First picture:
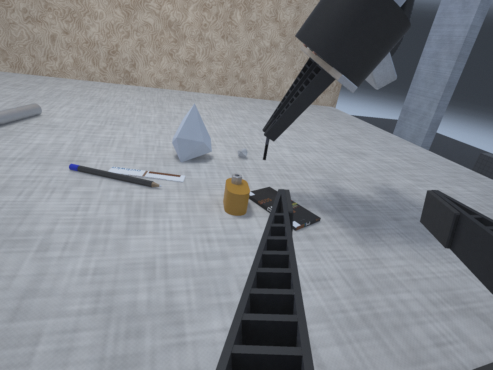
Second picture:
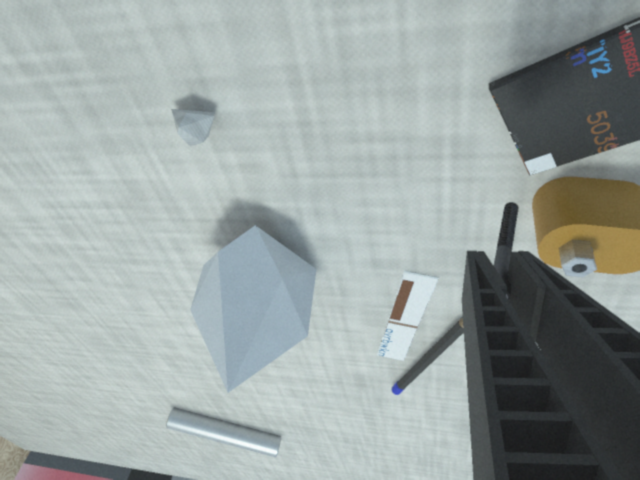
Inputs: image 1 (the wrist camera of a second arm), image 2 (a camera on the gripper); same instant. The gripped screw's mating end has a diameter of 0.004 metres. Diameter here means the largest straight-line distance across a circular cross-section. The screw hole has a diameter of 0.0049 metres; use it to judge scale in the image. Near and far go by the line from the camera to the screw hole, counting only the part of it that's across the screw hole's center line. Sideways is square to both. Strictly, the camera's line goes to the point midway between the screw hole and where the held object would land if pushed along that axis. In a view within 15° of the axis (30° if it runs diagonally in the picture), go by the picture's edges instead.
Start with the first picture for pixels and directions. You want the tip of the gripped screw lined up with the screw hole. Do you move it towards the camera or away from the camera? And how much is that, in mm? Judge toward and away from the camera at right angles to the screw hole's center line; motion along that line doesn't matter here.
towards, 36 mm
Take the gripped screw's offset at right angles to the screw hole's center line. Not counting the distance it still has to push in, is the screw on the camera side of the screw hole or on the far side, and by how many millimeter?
On the far side, 36 mm.
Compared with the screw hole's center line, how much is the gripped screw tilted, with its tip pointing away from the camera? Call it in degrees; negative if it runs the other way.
-10
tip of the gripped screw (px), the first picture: (264, 159)
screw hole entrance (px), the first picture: (237, 175)
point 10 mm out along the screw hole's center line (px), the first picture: (238, 166)
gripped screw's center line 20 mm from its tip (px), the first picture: (267, 142)
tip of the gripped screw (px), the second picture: (511, 206)
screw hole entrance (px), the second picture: (579, 268)
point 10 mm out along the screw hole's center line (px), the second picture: (583, 292)
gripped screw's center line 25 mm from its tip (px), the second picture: (500, 270)
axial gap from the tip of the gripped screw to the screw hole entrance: 8 mm
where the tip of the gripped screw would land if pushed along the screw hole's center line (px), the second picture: (509, 187)
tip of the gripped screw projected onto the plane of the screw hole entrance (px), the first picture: (263, 166)
